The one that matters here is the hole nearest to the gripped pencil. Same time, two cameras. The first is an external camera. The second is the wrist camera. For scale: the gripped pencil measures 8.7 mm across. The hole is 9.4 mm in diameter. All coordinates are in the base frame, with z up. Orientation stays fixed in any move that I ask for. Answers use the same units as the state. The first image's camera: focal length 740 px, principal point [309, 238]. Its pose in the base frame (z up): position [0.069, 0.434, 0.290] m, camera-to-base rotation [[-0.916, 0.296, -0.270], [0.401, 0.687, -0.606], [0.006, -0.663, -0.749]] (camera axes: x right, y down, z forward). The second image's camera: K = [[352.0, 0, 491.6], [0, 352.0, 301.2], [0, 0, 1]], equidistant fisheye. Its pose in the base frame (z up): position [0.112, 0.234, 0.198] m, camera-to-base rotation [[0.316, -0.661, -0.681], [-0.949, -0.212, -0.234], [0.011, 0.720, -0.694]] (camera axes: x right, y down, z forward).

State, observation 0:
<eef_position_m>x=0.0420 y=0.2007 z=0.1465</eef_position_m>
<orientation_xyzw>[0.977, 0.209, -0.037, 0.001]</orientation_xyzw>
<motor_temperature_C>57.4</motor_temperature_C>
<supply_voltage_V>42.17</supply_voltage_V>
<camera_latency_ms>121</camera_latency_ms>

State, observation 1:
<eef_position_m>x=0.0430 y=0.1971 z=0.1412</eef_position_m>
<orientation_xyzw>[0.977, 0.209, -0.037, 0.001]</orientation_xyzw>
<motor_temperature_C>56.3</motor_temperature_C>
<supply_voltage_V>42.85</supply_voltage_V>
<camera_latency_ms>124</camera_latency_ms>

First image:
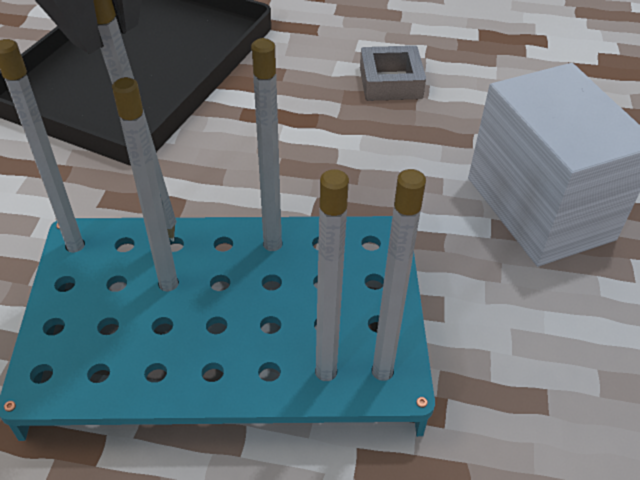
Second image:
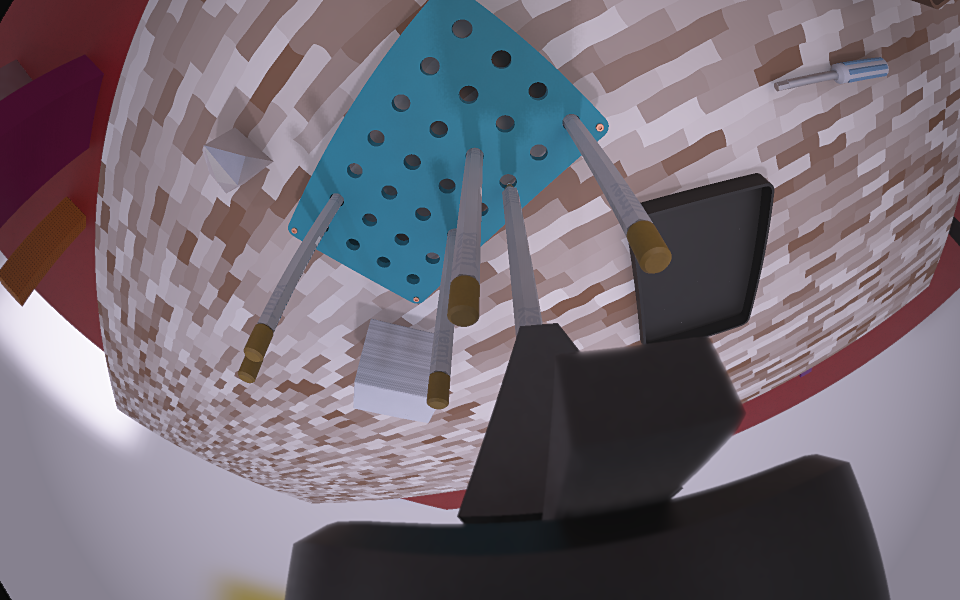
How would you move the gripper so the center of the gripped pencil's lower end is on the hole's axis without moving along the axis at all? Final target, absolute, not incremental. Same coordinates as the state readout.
x=0.0429 y=0.1974 z=0.1412
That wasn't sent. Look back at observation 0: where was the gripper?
x=0.0420 y=0.2007 z=0.1465
